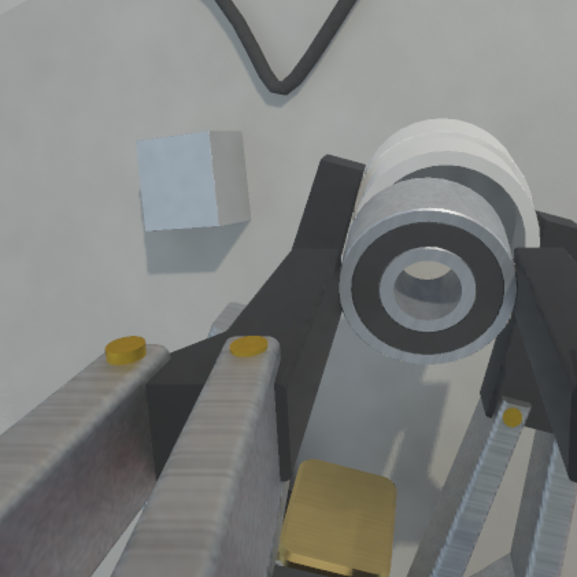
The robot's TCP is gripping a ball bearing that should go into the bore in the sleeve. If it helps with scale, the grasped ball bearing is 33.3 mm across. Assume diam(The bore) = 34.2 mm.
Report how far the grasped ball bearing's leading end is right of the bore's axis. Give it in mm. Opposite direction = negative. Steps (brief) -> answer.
Leading end at [426, 252], bore at [445, 243]
Gap along the axis ≈ 4.8 mm
Pushed straight in, it lands at [426, 244]
Its miss has a component of 18.7 px left
Scale that way ≈ 4.69 px/mm
Offset = 18.7 / 4.69 = 4.0 mm
Answer: -4.0

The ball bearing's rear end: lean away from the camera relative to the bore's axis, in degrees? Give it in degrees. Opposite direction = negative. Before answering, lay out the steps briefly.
If it were straight, the ball bearing would be seen about 21° from end-on
It's seen about 28° from end-on
Its rear end leans 28 - 21 = 7° farther from the camera, so its leading end points closer to the camera
Answer: 7

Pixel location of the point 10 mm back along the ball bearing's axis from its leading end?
[427, 277]

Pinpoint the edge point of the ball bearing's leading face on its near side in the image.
[422, 177]

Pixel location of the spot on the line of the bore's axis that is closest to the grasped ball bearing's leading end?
[446, 250]
